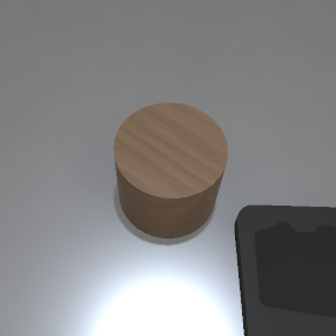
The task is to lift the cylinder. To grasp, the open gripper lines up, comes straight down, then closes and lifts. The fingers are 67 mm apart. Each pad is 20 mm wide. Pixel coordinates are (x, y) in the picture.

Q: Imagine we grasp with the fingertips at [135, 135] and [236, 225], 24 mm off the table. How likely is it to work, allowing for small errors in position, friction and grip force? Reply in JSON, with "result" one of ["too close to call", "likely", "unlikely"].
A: {"result": "too close to call"}
